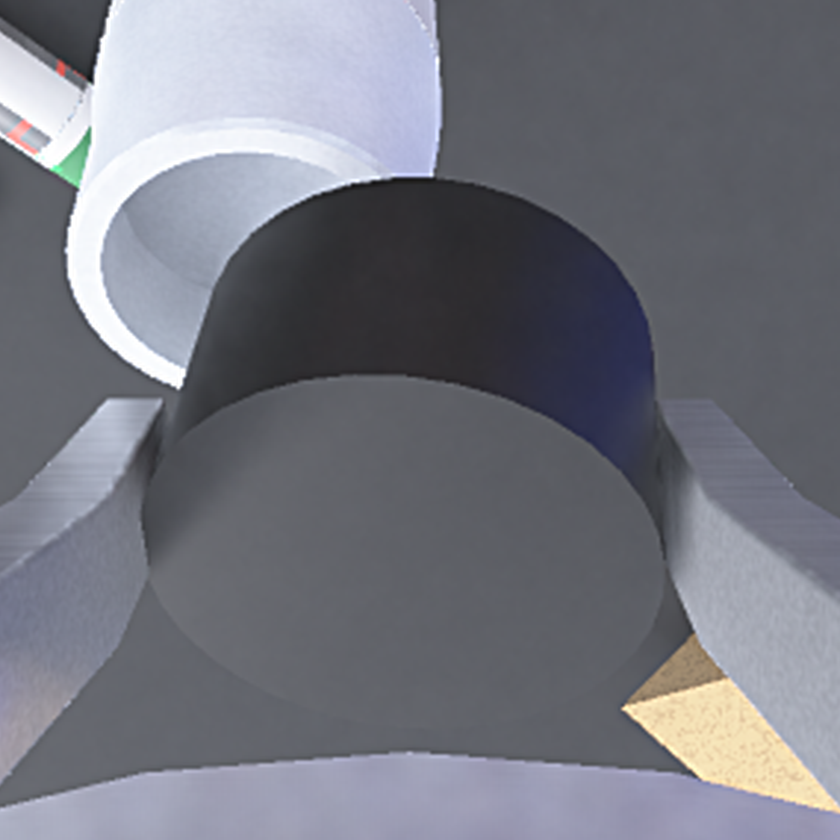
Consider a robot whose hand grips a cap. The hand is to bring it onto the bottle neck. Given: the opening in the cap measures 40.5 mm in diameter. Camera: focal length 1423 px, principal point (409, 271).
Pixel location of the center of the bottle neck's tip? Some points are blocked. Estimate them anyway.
(253, 276)

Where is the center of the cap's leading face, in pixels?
(427, 361)

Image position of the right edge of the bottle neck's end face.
(430, 279)

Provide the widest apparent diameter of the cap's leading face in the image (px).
447

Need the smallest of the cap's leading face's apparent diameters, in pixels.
336

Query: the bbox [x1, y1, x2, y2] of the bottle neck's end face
[74, 128, 430, 401]

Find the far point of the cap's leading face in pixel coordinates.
(415, 513)

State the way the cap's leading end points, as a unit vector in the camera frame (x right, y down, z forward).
[0.10, -0.61, 0.79]

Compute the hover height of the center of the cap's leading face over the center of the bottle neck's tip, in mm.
14.2

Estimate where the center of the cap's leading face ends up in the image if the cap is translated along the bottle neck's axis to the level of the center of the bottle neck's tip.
(422, 269)

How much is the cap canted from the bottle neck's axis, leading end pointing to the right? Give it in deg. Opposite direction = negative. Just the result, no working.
7

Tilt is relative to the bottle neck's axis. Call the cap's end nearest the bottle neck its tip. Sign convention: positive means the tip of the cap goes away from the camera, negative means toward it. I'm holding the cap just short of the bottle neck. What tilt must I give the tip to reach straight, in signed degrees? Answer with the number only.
-2

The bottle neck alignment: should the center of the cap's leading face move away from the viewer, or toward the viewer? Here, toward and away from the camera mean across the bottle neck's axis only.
away

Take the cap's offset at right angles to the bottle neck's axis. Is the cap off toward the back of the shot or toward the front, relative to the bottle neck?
Toward the front
